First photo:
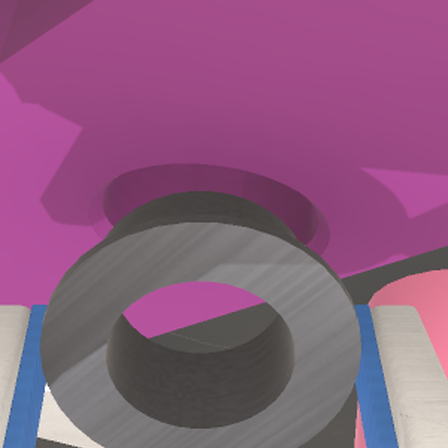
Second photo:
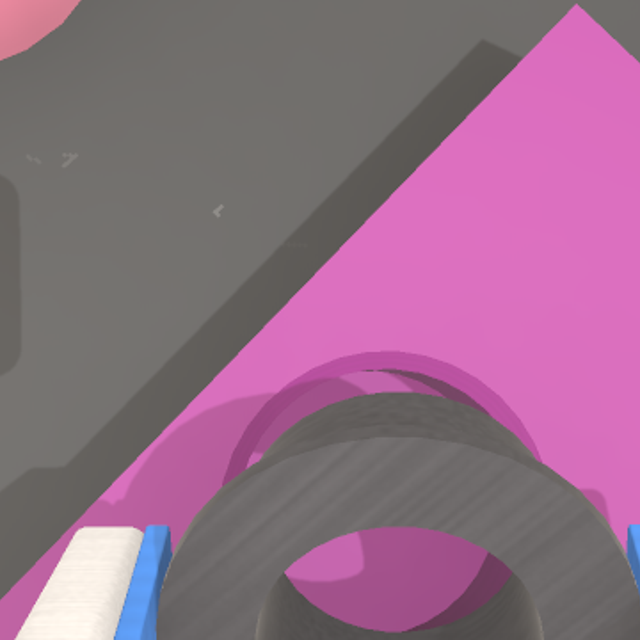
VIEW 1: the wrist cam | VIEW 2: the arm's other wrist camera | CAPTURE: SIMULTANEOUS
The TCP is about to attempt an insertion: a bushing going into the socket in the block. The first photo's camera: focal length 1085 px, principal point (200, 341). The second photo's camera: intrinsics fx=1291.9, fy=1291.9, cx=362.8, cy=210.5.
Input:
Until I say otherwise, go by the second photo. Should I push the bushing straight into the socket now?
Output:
No. Tilt the bushing's tail end 5° to the right and 30° toward the top of the picture, pivoting on its leading end. Then push it straight in.
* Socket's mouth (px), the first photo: (208, 228)
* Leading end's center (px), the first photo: (200, 285)
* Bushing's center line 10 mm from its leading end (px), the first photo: (200, 325)
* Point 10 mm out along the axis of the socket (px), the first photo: (201, 286)
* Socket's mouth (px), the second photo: (387, 520)
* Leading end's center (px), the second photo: (398, 530)
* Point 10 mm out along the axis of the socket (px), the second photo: (397, 530)
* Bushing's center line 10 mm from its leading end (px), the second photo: (398, 592)
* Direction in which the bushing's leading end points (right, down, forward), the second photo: [0.02, -0.37, 0.93]
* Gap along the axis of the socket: 10 mm
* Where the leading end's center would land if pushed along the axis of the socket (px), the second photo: (388, 520)
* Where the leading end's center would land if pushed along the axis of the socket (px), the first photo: (207, 228)
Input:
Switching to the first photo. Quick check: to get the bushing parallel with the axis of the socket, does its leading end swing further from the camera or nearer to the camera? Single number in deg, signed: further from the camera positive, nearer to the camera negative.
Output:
-30
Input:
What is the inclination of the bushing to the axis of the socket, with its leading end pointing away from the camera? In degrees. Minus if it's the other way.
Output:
30
